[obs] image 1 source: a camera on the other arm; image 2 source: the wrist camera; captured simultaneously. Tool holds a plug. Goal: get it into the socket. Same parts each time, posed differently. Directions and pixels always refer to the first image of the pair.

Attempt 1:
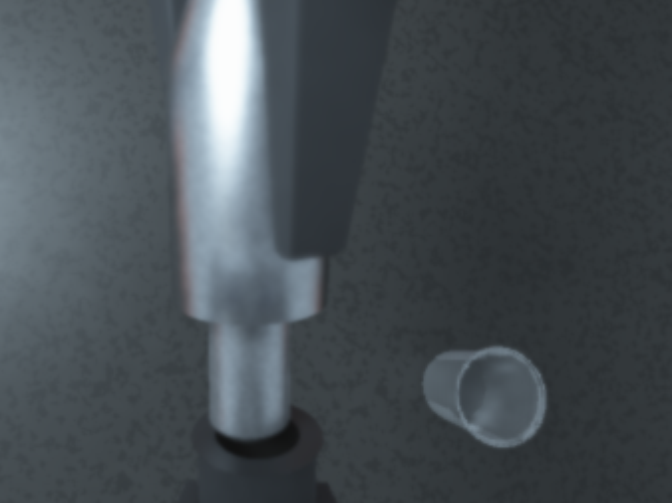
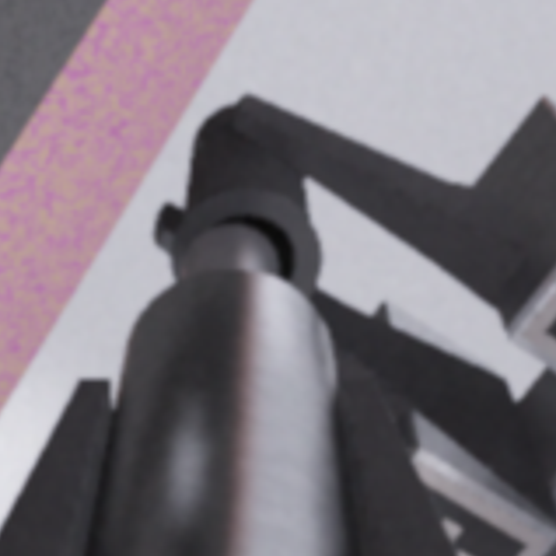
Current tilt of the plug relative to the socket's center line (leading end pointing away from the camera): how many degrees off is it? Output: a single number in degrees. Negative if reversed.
0
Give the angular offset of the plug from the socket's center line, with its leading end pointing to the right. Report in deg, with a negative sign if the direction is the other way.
0
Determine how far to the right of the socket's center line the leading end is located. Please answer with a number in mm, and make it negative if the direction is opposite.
-0.8
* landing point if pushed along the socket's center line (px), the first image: x=249, y=427

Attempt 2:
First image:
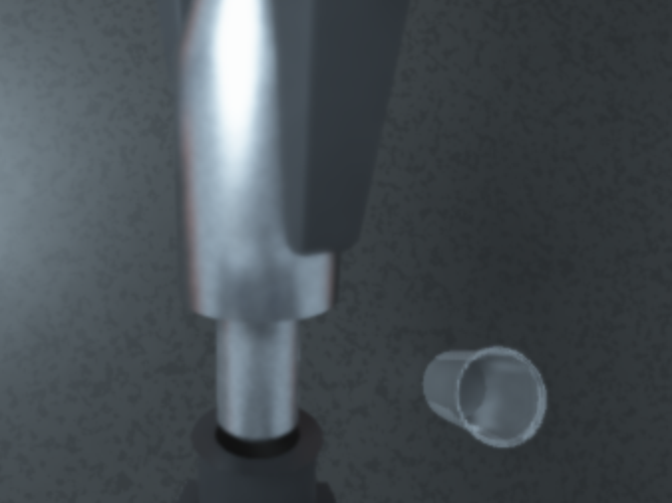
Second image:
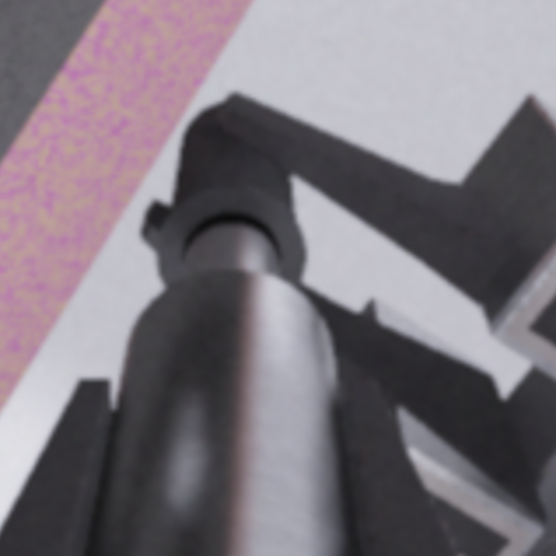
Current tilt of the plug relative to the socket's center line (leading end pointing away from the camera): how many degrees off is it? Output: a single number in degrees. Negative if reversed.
0
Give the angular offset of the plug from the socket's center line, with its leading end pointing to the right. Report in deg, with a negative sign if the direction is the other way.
0
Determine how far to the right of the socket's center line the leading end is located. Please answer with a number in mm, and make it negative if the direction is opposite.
0.0
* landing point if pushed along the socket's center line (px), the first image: x=257, y=433
